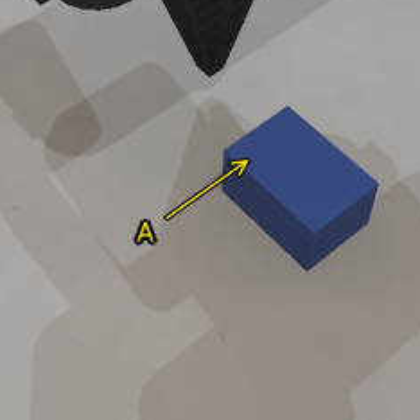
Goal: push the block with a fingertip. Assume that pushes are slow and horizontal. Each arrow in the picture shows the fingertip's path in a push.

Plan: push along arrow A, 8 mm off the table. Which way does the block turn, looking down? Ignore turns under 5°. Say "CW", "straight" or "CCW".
CW

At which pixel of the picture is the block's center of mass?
(297, 187)

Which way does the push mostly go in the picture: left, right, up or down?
right

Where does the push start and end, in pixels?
From (166, 218) to (246, 161)
